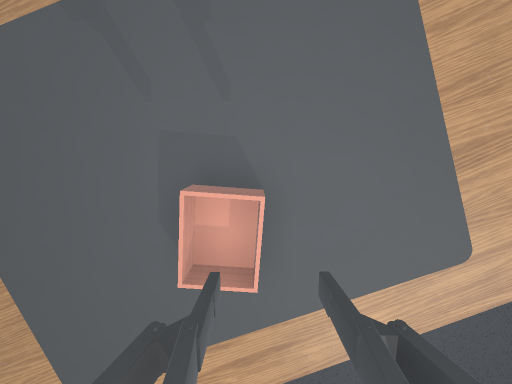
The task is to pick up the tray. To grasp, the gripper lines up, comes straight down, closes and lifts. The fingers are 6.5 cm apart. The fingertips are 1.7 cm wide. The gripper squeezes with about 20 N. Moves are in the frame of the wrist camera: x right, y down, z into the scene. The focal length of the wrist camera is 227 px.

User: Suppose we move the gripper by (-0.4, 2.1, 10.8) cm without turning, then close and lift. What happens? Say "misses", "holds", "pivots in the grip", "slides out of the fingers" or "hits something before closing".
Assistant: hits something before closing

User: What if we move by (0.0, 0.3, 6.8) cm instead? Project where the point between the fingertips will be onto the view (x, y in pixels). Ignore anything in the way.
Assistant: (265, 258)

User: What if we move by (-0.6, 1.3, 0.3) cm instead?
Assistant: (259, 300)
